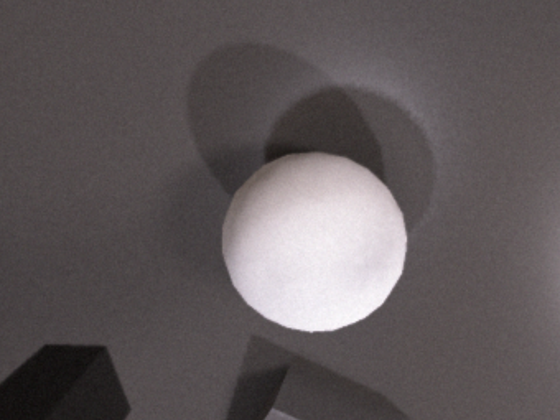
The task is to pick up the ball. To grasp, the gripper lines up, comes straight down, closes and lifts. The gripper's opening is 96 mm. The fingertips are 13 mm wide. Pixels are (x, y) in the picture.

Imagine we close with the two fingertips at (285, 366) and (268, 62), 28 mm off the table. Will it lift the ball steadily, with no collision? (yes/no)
yes
